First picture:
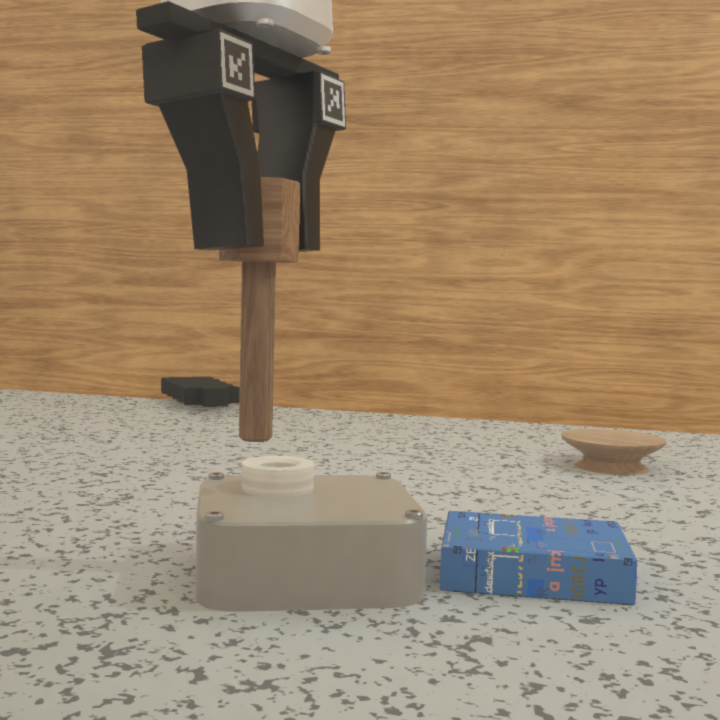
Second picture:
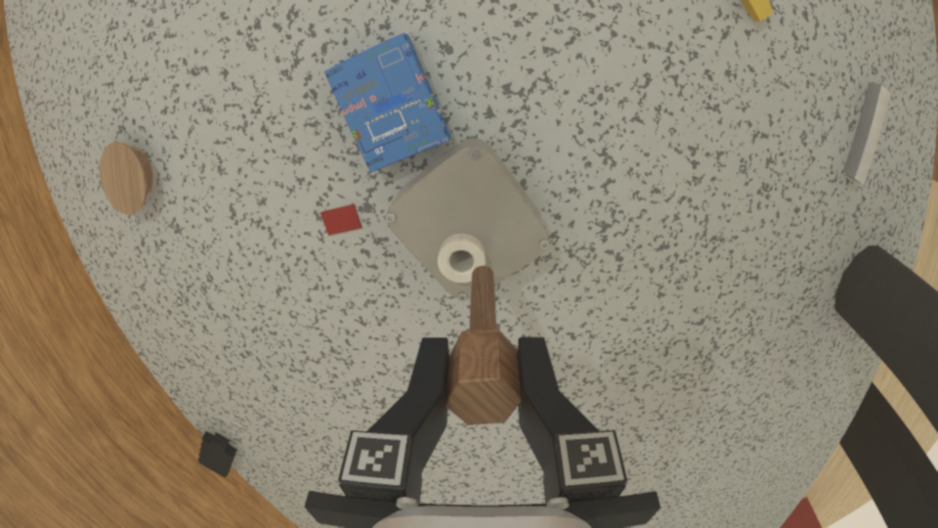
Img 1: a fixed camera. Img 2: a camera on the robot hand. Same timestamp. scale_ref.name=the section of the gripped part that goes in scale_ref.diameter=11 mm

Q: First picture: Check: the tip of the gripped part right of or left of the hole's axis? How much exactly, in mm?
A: Left, 8 mm
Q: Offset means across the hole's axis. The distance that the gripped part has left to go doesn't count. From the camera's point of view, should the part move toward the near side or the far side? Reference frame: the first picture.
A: Toward the far side.
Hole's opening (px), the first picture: [278, 462]
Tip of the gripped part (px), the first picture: [255, 439]
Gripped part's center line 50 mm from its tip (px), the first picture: [258, 287]
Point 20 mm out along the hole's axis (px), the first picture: [279, 404]
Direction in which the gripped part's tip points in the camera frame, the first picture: [-0.03, 1.00, 0.09]
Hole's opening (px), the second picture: [461, 262]
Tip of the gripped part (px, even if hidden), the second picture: [482, 274]
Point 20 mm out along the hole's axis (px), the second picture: [459, 282]
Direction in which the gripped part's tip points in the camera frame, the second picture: [0.03, -0.47, 0.88]
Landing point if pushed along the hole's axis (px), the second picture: [482, 265]
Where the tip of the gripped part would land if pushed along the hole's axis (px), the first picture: [255, 467]
